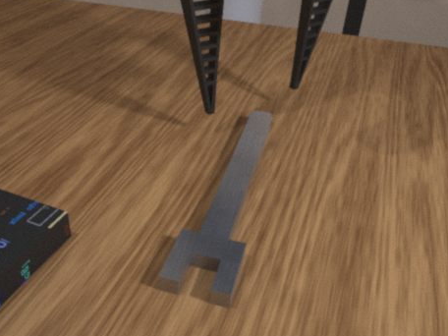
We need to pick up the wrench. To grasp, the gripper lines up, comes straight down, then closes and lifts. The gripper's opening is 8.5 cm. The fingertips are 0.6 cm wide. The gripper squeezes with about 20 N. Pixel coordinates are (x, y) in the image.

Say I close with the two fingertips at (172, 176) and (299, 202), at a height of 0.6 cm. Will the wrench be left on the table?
No.
